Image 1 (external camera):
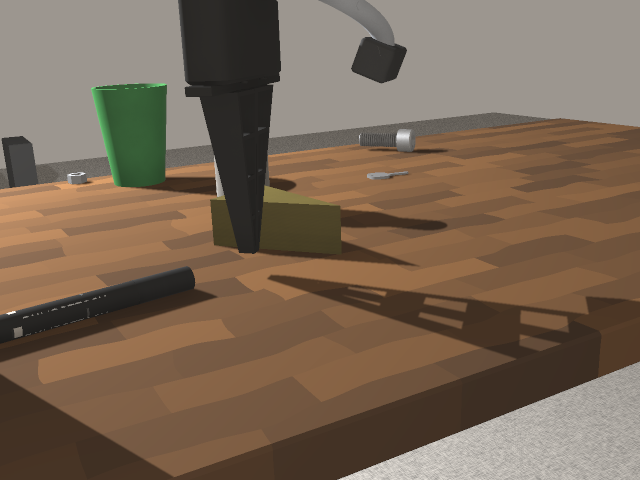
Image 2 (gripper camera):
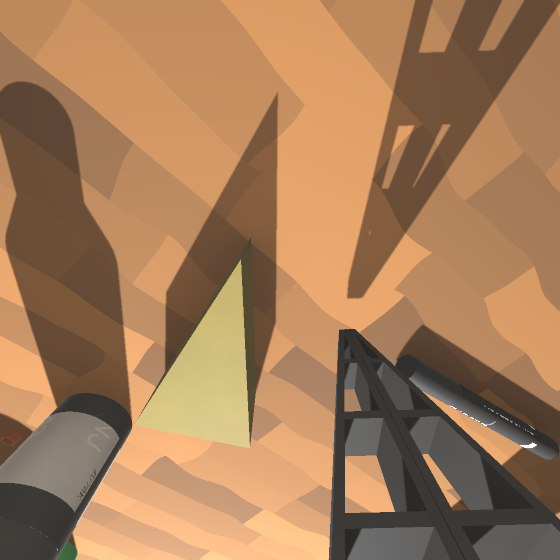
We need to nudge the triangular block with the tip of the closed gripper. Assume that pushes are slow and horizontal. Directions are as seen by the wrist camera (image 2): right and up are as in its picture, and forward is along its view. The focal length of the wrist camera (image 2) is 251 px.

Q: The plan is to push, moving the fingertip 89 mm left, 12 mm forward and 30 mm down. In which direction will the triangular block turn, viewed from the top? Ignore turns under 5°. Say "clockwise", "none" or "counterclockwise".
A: clockwise

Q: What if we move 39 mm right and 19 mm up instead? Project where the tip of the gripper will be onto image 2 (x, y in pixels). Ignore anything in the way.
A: (416, 304)

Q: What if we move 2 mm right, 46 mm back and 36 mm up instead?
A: (385, 271)
